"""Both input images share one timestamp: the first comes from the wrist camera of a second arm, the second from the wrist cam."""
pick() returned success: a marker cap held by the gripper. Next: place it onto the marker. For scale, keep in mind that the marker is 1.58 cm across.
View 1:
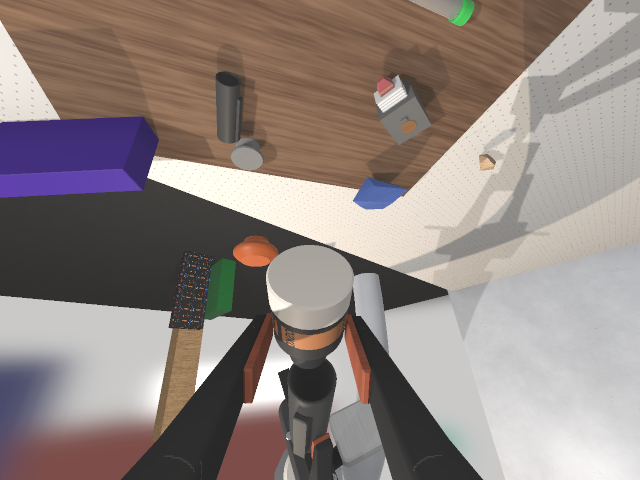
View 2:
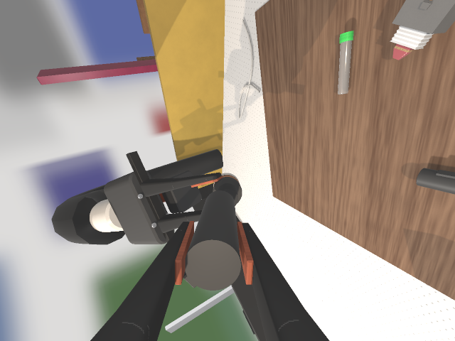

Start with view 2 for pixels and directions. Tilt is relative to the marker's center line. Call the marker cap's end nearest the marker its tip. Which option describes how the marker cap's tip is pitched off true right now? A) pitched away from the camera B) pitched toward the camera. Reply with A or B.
B
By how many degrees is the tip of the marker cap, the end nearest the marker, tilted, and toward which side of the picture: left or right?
2° to the right
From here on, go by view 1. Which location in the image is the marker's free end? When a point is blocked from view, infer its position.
[308, 362]
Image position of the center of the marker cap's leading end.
[312, 377]
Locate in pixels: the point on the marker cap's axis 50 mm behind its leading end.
[308, 424]
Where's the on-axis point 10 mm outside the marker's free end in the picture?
[307, 373]
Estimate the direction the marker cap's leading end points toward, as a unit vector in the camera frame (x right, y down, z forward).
[0.05, -0.80, -0.60]
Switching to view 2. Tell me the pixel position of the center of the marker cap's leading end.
[219, 204]
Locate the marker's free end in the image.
[228, 203]
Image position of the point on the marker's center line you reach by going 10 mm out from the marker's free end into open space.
[229, 209]
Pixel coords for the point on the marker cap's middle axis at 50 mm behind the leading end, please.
[214, 252]
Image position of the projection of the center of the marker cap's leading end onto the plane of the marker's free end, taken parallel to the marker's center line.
[220, 204]
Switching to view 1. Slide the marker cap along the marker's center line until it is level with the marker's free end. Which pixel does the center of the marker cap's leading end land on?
[312, 376]
